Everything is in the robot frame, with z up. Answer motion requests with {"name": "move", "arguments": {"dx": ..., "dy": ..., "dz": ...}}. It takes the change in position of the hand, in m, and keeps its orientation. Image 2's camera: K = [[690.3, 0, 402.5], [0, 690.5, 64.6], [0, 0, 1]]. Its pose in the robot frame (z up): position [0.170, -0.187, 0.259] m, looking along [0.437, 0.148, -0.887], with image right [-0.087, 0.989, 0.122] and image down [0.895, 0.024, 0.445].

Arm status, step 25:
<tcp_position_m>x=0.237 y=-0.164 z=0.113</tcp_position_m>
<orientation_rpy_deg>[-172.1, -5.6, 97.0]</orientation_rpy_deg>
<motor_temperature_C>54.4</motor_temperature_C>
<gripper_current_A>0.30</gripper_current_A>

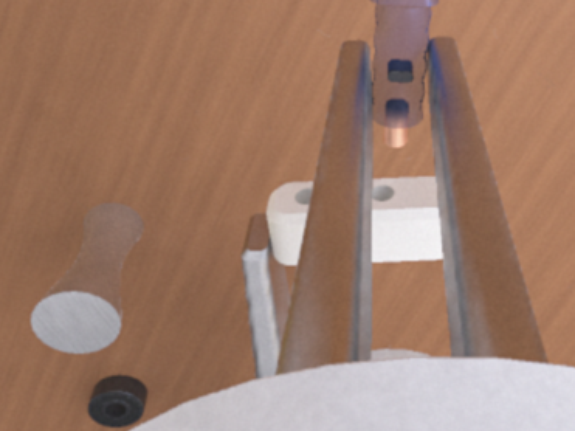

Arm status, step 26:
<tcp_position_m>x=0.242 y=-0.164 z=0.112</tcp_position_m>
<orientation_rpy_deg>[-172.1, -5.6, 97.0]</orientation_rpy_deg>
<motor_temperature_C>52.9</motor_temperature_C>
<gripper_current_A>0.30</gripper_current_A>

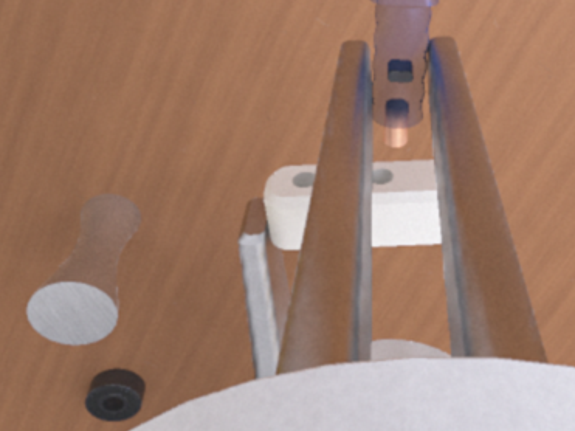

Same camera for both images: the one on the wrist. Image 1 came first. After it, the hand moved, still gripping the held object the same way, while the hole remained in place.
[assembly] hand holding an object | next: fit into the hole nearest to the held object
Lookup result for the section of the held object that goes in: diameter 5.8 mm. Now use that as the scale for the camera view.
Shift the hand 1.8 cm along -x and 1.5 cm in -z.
{"name": "move", "arguments": {"dx": -0.018, "dy": 0.000, "dz": -0.015}}
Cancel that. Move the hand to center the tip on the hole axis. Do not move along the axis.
{"name": "move", "arguments": {"dx": 0.000, "dy": -0.004, "dz": -0.001}}
